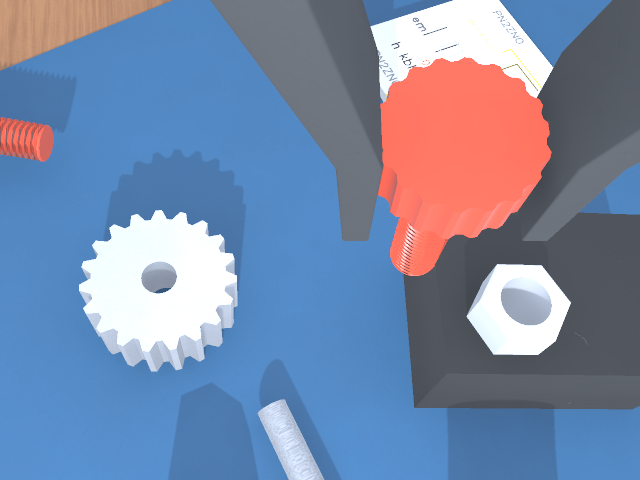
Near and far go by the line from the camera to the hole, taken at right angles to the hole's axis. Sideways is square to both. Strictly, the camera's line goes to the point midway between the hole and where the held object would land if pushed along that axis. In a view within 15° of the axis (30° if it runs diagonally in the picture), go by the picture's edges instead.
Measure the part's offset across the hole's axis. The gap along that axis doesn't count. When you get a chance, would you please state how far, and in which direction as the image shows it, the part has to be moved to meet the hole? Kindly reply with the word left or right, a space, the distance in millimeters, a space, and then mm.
right 28.7 mm
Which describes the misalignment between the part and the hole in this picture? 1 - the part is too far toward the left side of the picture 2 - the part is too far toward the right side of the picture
1
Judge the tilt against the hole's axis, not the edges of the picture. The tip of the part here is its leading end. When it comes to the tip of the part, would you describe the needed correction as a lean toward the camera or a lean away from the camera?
Toward
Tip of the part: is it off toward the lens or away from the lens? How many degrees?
Away from the lens, 9°
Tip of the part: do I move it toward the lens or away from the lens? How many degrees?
Toward the lens, 9°
